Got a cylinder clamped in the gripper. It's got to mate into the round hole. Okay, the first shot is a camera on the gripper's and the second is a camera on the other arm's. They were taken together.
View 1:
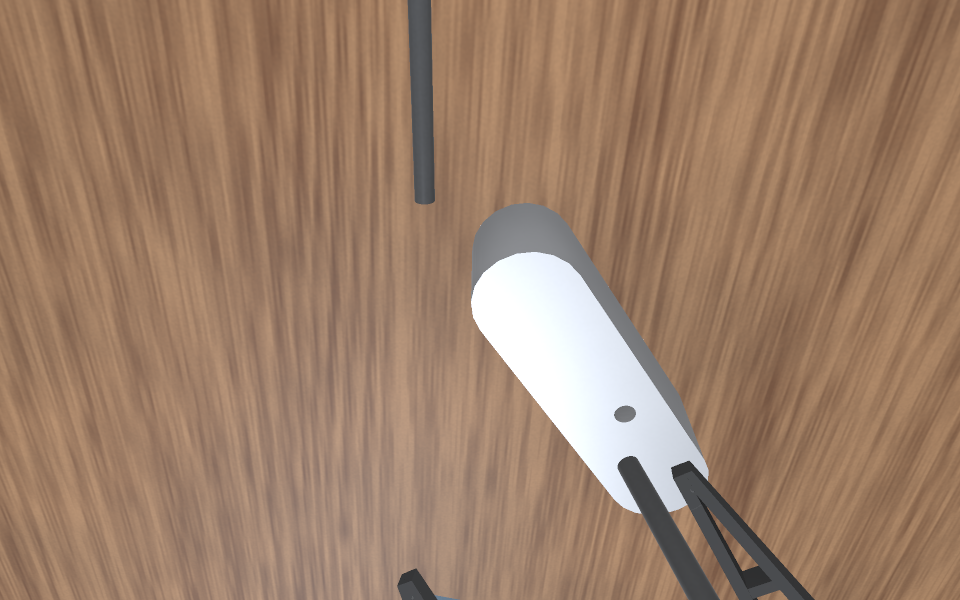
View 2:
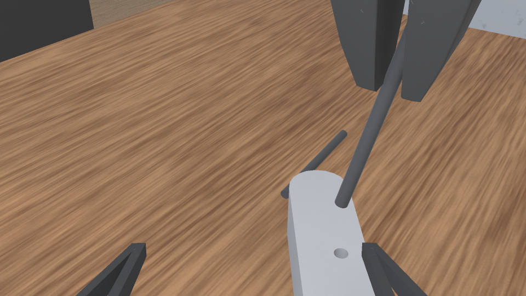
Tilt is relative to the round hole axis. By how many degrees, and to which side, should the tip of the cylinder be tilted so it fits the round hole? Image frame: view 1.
12° to the right

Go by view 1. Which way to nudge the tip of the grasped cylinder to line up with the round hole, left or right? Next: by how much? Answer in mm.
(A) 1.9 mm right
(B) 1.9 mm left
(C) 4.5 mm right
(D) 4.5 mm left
A

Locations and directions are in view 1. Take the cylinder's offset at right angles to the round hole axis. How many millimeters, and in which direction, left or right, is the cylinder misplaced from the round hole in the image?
1.9 mm, left

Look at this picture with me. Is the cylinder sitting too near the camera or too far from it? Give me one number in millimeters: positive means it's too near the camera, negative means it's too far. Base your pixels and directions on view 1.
+3.1 mm

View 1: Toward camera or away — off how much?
3.1 mm toward the camera.

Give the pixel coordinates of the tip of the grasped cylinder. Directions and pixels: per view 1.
(627, 464)

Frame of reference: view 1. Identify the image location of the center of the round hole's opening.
(625, 414)

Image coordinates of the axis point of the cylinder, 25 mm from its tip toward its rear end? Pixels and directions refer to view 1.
(692, 578)

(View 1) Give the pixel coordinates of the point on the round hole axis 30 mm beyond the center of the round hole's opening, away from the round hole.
(656, 530)

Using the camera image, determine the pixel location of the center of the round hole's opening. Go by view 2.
(341, 253)

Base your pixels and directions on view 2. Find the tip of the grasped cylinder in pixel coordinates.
(341, 203)

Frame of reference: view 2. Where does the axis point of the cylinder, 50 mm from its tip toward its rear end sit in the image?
(402, 55)

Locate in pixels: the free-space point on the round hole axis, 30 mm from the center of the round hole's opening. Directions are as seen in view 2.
(351, 174)

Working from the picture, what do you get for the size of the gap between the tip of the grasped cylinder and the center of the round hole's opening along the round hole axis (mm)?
17.0 mm

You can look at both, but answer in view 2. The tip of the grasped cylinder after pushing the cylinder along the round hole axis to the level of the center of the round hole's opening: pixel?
(336, 245)

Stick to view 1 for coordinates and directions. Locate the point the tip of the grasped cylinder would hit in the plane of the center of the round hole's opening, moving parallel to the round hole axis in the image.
(612, 404)
